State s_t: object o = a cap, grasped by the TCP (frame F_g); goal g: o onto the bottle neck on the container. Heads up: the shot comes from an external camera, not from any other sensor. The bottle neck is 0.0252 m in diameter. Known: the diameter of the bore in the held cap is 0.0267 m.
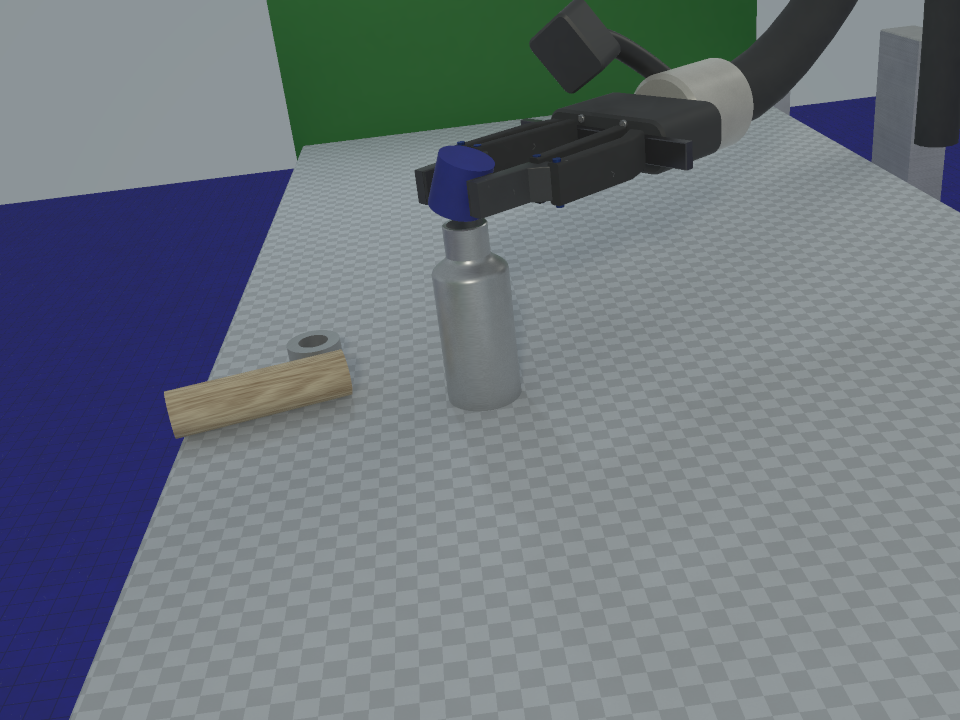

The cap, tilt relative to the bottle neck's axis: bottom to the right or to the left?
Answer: left

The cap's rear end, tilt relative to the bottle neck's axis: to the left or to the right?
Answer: right

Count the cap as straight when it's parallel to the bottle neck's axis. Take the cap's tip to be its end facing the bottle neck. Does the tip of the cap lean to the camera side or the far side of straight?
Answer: It leans to the far side, by 10°.
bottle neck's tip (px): (464, 223)
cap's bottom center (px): (455, 208)
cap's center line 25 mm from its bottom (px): (464, 166)
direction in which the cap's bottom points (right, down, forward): [-0.22, 0.80, 0.56]
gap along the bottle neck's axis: 9.7 mm
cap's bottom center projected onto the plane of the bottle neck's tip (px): (457, 225)
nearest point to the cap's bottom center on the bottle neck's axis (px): (462, 206)
